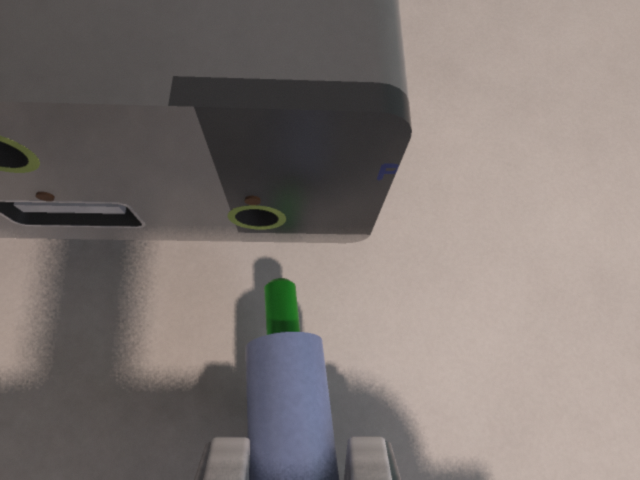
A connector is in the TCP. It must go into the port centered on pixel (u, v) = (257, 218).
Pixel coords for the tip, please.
(279, 282)
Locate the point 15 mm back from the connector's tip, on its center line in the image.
(286, 370)
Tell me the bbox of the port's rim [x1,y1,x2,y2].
[234, 208, 278, 226]
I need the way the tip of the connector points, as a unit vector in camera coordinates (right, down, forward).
[-0.12, -0.85, 0.52]
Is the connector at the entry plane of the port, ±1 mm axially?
no
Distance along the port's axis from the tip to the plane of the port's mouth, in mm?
5 mm
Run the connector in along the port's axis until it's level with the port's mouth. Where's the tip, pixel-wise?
(280, 258)
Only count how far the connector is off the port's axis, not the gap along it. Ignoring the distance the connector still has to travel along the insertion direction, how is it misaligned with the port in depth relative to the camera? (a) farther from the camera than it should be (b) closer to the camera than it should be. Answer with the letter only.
a
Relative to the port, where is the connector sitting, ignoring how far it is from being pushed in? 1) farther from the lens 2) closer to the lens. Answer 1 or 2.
1
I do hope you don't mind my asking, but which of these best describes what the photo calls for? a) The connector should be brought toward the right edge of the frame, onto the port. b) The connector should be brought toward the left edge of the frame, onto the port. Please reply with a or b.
b
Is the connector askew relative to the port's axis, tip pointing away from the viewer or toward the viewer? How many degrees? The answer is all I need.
10° away
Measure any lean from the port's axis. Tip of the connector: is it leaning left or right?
Left.
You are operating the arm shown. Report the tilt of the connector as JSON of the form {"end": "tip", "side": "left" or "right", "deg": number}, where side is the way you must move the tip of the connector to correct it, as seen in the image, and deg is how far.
{"end": "tip", "side": "right", "deg": 6}
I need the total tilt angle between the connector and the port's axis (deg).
11
